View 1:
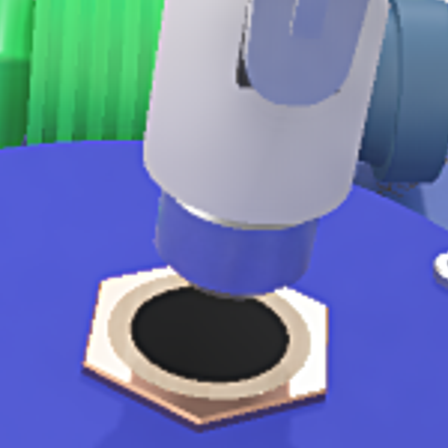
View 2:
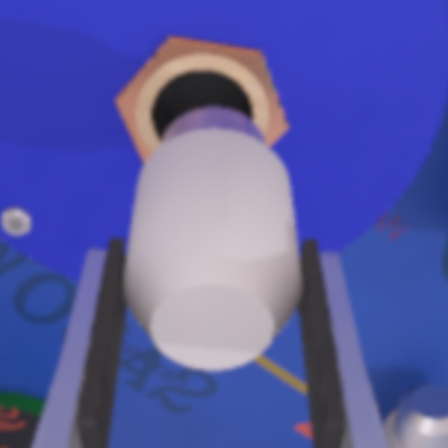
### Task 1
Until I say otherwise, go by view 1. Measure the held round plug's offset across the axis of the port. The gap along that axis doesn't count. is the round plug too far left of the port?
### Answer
no
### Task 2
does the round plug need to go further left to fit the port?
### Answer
yes
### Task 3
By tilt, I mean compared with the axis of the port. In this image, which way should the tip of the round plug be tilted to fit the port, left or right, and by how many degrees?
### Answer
Right, 3 degrees
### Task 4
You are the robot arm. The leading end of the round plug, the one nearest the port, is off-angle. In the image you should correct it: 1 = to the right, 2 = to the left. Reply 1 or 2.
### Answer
1
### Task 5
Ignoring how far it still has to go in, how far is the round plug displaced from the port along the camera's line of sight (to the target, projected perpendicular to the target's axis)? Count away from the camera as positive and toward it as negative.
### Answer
+2.3 mm
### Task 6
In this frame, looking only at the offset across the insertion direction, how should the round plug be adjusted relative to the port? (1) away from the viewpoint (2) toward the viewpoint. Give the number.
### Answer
2
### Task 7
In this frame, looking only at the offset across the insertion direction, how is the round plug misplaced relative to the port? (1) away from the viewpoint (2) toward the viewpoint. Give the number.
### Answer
1
